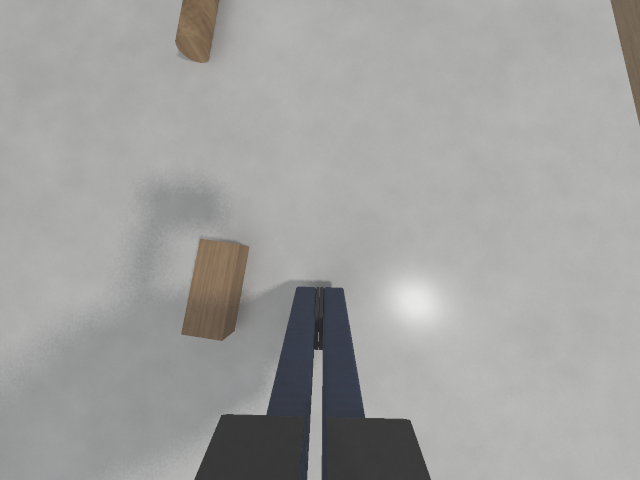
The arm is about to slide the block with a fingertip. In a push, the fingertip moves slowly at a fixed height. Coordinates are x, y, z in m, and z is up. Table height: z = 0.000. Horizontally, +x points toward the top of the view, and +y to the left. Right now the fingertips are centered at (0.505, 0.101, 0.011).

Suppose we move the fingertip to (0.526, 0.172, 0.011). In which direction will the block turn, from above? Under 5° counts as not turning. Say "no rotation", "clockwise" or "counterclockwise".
counterclockwise
